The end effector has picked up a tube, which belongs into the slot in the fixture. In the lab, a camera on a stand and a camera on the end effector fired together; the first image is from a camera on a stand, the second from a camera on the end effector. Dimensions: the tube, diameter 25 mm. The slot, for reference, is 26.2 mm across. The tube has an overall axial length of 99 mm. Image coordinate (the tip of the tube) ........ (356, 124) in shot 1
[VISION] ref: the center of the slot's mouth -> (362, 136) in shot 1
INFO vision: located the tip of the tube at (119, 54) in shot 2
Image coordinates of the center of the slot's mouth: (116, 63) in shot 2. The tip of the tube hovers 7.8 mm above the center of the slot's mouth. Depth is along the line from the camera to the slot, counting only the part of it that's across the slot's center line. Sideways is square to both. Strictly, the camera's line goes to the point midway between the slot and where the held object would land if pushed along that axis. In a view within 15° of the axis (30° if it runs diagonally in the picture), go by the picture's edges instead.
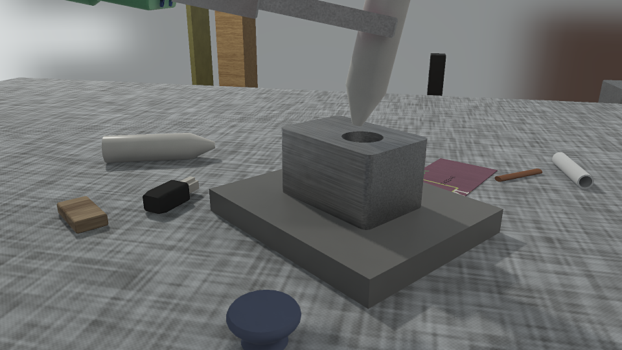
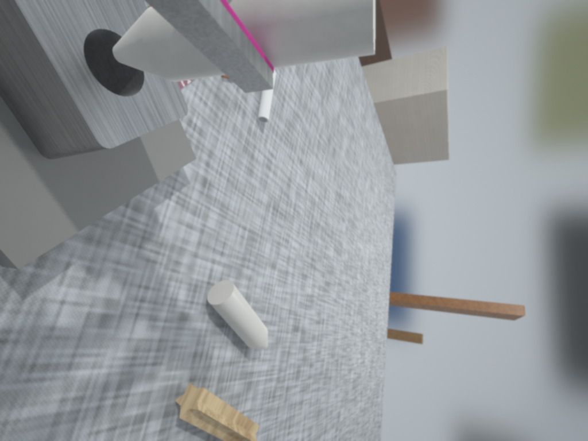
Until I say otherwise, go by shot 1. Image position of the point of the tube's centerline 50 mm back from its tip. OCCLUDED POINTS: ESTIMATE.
(377, 42)
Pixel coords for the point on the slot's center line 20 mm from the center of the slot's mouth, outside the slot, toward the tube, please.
(363, 105)
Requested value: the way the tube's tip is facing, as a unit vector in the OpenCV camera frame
[-0.21, 0.92, 0.33]
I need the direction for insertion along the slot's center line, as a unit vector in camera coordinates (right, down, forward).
[-0.01, 0.94, 0.35]
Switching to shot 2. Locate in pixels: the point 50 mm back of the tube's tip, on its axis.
(231, 34)
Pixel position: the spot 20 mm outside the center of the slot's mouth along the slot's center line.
(147, 51)
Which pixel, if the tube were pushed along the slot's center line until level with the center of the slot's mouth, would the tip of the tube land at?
(107, 59)
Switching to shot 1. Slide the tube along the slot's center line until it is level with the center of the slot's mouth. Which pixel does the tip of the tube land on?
(356, 136)
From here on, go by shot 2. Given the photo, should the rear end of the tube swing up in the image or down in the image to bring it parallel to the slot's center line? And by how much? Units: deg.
Up, 8°
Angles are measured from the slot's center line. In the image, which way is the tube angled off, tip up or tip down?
Tip up
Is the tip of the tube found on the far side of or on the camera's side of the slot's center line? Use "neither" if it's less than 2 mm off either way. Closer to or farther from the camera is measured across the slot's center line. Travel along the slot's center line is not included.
Camera's side
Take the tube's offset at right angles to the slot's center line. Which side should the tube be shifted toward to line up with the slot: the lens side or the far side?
the far side
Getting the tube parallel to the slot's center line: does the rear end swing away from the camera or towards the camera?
Towards
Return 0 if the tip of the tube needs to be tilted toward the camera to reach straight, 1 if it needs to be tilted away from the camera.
1
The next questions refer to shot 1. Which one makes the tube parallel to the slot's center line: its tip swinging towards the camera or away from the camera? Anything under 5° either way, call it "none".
none
